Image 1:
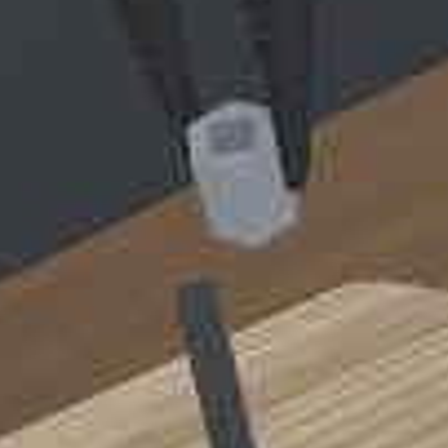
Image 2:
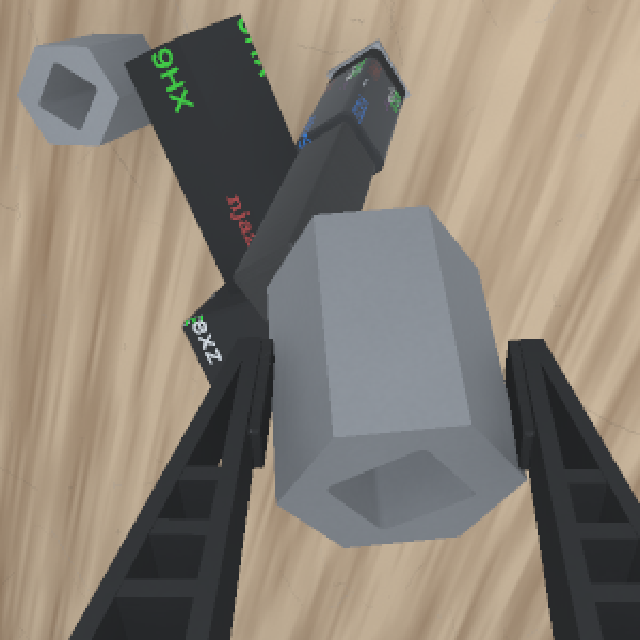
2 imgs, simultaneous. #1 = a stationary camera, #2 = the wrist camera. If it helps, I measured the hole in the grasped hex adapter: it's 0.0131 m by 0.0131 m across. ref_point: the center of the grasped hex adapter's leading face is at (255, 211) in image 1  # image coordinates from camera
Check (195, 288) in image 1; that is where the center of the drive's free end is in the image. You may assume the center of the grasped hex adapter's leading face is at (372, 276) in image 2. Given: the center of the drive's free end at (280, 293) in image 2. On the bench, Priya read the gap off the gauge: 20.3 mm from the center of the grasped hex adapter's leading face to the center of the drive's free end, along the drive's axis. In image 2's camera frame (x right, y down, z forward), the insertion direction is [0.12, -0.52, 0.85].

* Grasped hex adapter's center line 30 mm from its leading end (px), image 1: (234, 144)
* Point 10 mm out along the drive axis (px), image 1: (188, 259)
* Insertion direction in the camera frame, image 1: [0.26, 0.85, 0.45]
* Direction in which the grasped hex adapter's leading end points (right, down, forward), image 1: [0.31, 0.58, 0.75]
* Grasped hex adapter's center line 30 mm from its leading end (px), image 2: (398, 463)
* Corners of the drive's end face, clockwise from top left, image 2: (237, 283), (287, 254), (324, 304), (274, 331)
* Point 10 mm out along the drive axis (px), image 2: (268, 323)
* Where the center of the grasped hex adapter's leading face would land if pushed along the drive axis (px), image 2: (387, 217)
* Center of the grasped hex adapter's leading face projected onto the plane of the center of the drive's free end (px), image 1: (268, 271)

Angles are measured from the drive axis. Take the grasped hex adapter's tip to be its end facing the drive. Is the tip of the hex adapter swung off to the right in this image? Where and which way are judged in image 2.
No.

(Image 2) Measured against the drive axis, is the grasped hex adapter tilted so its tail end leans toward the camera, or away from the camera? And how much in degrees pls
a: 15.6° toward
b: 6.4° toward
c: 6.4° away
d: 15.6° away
d

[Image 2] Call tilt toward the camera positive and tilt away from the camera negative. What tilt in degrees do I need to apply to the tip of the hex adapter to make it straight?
-15.6°

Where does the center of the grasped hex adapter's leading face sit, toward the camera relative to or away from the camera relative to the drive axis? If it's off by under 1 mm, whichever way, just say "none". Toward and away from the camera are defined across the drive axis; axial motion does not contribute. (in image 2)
Toward

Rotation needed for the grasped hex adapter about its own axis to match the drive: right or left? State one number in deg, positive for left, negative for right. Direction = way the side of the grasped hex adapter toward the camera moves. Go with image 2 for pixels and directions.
2.1

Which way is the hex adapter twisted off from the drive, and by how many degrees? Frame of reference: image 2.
Clockwise, 2.1°

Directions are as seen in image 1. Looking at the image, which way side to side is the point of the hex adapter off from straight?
Right

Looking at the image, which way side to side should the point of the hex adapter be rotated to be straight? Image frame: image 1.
Left
